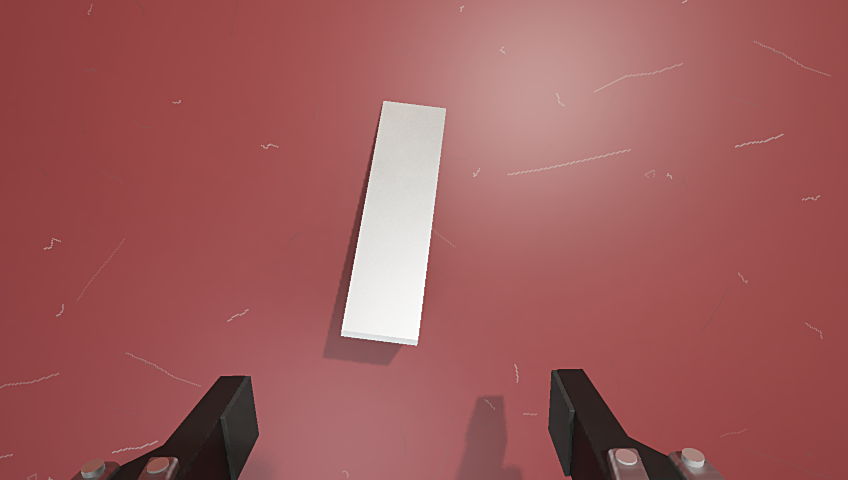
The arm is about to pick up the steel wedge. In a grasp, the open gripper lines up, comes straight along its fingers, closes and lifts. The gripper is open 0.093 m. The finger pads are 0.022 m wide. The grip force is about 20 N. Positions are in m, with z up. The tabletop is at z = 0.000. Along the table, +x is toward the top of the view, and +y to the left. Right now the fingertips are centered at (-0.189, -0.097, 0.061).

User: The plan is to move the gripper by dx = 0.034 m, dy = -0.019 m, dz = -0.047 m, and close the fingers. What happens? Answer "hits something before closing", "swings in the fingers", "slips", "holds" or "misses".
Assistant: holds
